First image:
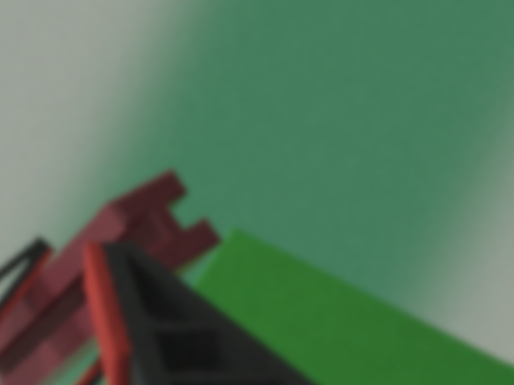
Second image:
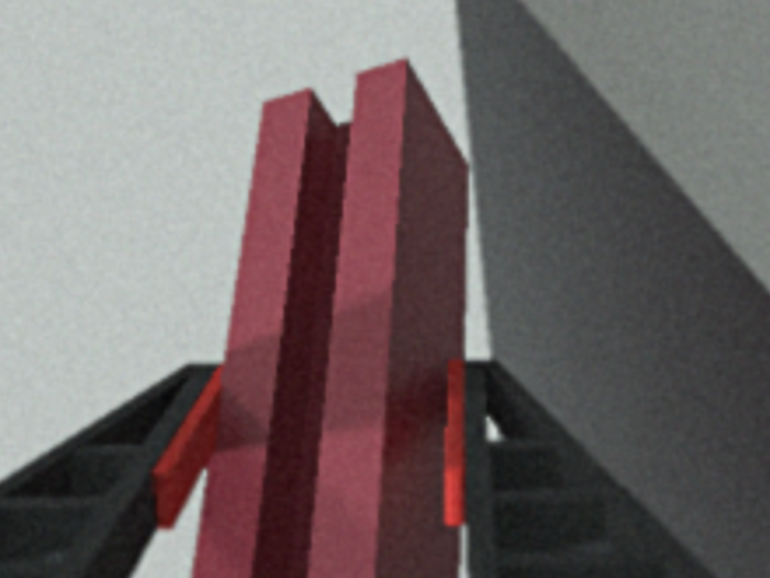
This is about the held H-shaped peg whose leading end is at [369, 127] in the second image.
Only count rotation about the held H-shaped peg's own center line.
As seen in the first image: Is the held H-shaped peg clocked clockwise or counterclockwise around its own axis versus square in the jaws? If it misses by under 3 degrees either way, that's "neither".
Clockwise
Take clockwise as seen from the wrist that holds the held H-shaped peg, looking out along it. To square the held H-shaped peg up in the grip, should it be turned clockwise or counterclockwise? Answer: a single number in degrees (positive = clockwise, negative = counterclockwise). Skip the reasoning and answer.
+22
